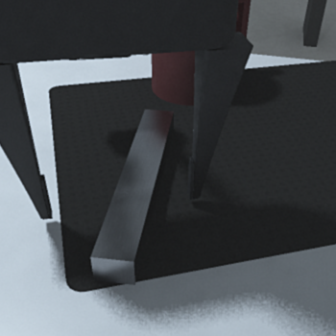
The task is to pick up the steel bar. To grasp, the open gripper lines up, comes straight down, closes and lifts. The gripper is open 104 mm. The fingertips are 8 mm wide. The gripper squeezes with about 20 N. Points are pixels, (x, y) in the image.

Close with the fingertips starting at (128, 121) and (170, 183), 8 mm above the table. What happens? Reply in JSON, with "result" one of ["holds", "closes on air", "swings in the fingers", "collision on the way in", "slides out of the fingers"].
{"result": "swings in the fingers"}
